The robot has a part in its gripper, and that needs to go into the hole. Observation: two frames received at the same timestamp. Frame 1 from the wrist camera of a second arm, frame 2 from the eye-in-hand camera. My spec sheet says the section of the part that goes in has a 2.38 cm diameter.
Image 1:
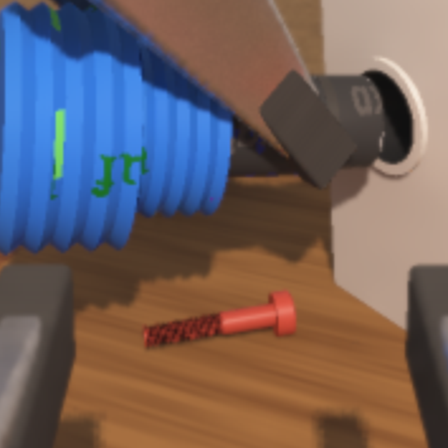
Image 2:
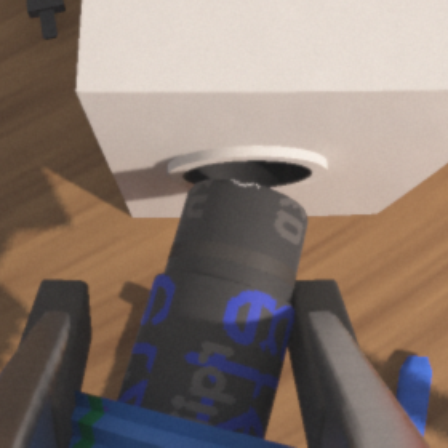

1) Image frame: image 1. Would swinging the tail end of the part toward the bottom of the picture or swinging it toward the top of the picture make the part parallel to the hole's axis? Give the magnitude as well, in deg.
down, 14°
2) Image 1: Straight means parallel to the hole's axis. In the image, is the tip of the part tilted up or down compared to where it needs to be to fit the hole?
down
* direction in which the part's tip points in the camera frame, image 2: [0.26, -0.81, 0.52]
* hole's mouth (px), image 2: (247, 176)
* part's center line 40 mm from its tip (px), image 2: (194, 407)
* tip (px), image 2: (248, 204)
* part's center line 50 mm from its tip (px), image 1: (178, 123)
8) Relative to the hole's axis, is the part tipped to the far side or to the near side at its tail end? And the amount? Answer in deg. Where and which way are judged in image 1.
far side, 10°
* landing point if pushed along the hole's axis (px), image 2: (247, 175)
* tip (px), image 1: (365, 121)
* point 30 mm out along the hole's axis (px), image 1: (288, 144)
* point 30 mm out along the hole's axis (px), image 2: (250, 331)
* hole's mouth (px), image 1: (381, 116)
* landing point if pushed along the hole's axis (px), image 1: (382, 116)
